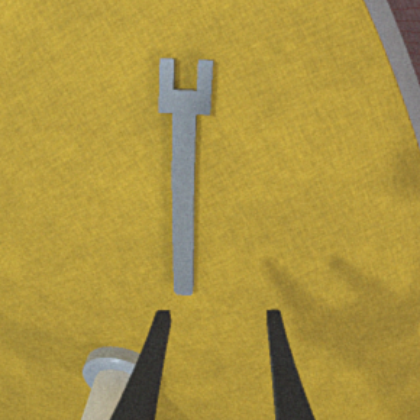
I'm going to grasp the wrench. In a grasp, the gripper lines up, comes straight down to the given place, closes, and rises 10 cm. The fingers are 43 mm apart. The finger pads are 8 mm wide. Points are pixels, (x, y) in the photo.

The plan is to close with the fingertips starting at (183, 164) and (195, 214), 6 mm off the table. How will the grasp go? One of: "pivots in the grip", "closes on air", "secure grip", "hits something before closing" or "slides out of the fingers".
hits something before closing
